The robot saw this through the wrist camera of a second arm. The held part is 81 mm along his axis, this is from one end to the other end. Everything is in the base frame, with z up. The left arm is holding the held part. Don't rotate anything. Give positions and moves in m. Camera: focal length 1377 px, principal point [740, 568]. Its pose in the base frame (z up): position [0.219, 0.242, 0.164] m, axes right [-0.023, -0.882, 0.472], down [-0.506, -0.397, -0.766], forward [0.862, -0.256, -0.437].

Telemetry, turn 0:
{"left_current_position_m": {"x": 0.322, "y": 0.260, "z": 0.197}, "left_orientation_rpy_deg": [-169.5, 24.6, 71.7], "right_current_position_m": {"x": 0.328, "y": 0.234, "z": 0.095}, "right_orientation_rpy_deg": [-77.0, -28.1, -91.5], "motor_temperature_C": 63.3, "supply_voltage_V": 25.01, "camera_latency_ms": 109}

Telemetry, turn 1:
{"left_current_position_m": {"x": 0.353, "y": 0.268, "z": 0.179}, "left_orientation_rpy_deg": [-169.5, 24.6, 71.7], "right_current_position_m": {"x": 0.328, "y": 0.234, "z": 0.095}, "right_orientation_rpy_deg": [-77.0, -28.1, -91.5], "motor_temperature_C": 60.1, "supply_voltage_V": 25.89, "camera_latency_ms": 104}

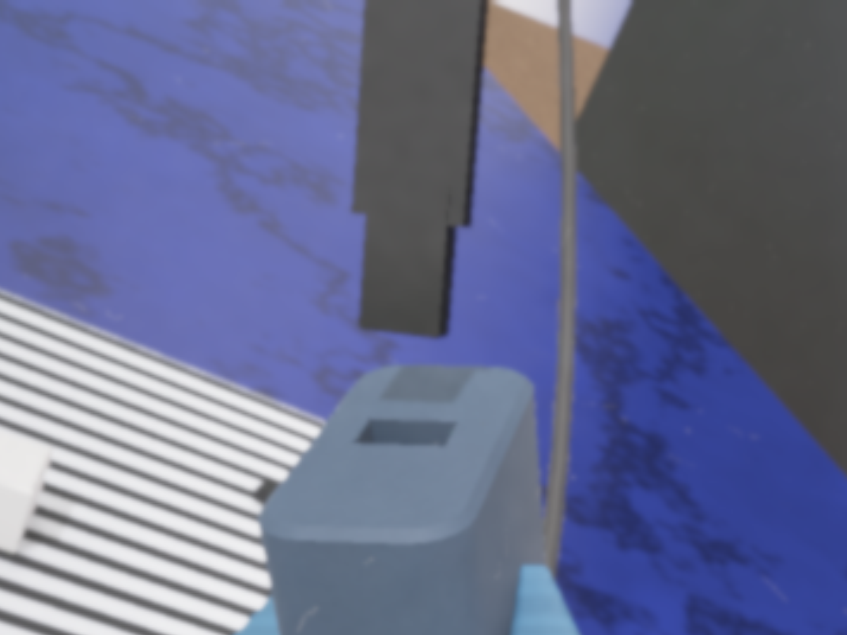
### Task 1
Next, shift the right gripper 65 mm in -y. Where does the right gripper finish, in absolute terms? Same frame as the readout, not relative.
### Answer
{"x": 0.328, "y": 0.169, "z": 0.095}
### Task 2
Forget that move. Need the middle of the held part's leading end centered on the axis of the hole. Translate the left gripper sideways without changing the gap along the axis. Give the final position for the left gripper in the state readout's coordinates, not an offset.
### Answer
{"x": 0.349, "y": 0.268, "z": 0.179}
